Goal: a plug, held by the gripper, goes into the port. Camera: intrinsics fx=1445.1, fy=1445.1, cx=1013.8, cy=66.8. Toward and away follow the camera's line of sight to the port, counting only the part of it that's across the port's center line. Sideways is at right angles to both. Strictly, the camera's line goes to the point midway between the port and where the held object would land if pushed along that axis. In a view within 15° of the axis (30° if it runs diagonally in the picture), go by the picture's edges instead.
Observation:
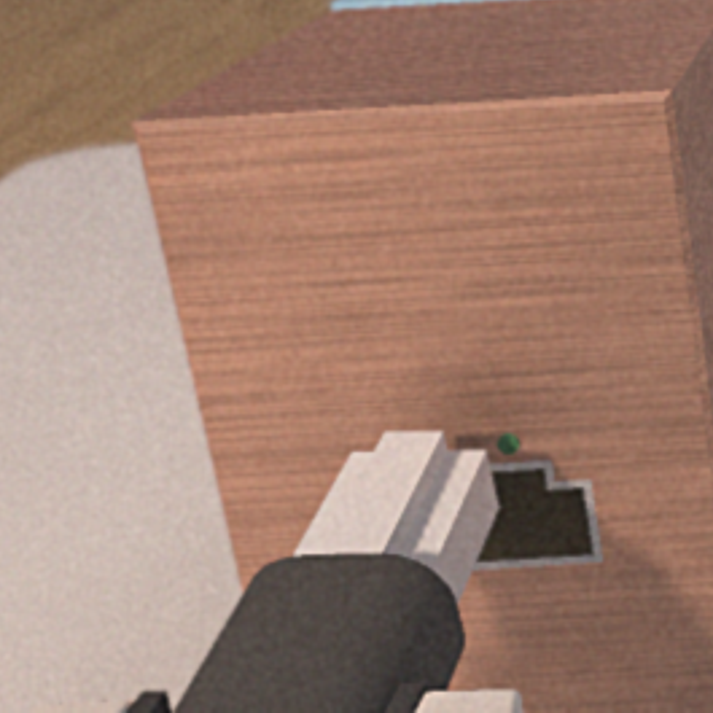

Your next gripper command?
Swing the plug's rear end 5° left and 10° closer to the camera, pivoting on its tip. Roll it 2° counterclockwise, as seen from its rear end. Shift the plug 10 mm right and 4 mm farther from the camera. Then slide it straight in.
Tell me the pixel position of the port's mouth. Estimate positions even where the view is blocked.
[522, 525]
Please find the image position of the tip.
[427, 478]
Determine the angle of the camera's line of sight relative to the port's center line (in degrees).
37
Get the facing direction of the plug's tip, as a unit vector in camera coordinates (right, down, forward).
[-0.01, -0.45, 0.89]
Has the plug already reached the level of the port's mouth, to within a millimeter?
no
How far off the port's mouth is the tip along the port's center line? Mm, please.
5 mm
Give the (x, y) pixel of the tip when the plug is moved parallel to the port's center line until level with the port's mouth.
[447, 446]
